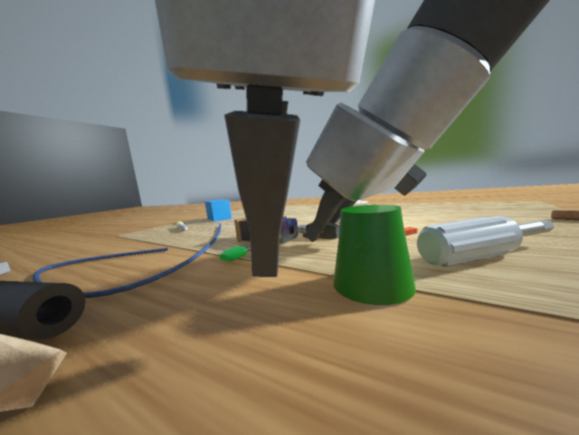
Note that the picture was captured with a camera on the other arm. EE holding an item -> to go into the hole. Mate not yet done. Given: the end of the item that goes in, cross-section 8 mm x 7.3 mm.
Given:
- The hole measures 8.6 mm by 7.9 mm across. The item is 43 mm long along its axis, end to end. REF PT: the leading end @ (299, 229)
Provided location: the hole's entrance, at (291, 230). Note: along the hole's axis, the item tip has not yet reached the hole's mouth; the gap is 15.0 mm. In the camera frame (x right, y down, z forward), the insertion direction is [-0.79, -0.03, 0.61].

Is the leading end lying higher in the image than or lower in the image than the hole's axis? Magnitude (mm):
higher, 2 mm
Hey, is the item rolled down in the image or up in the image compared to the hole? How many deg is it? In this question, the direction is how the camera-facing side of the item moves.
Unclear from this view: probably between 8.0° up and 45.0° down. A closer look or another angle would help.
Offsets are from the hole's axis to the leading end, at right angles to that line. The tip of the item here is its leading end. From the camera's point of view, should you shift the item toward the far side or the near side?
The far side
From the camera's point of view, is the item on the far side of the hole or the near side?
The near side
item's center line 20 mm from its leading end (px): (316, 230)
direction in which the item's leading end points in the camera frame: [-0.79, -0.03, 0.61]
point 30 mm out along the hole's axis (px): (315, 232)
